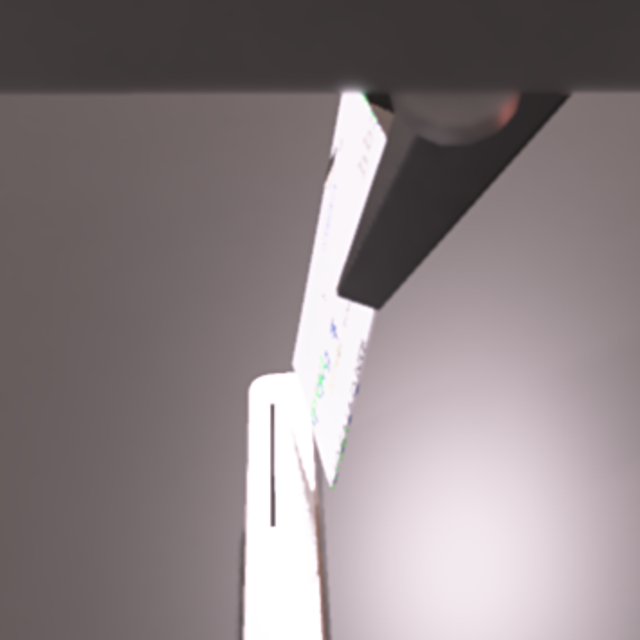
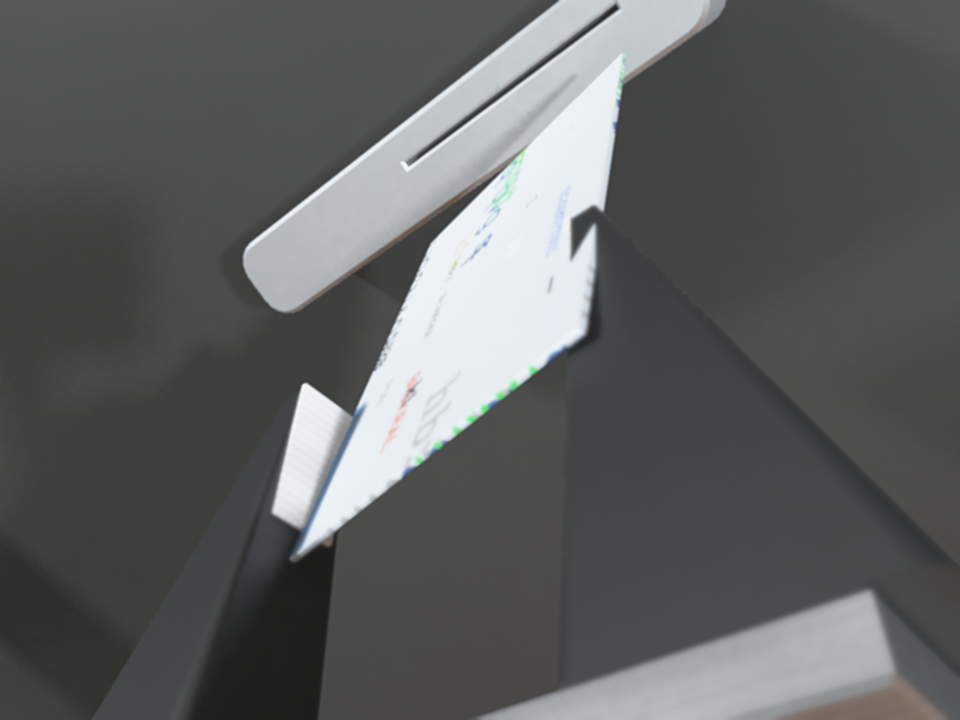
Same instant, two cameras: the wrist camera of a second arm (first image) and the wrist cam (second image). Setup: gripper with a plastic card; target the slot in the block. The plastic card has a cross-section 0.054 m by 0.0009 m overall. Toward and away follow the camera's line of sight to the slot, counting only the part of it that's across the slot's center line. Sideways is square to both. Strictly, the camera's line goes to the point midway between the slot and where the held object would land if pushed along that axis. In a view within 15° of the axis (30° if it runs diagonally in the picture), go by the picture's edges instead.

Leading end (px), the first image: [312, 422]
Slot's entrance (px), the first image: [272, 460]
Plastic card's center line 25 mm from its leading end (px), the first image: [327, 348]
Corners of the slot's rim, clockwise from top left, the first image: [270, 404], [274, 404], [275, 524], [270, 524]
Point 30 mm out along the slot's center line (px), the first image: [258, 374]
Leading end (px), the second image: [520, 157]
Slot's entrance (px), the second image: [503, 91]
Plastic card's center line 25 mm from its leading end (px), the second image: [500, 217]
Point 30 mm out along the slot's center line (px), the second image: [451, 115]
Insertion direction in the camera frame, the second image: [0.32, -0.39, 0.86]
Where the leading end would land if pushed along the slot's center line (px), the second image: [538, 144]
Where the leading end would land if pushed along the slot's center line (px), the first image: [316, 456]
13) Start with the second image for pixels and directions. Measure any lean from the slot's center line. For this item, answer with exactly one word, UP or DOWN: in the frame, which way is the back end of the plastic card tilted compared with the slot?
DOWN
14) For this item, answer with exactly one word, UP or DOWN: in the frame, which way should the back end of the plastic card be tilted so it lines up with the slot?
UP
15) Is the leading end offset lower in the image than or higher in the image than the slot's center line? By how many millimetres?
12.4 mm lower
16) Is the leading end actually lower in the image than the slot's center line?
Yes
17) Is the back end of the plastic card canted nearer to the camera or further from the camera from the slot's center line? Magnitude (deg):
1.1° nearer
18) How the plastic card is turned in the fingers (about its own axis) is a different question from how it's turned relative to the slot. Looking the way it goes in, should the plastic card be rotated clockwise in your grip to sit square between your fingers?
Yes
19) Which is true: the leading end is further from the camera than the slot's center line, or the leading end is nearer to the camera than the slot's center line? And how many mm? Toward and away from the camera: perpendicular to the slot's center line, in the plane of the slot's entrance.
1.3 mm nearer
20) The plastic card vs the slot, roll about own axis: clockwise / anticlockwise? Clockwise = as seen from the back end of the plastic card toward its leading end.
Anticlockwise
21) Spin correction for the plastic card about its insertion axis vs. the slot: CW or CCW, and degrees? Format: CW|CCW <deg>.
CW 9.6
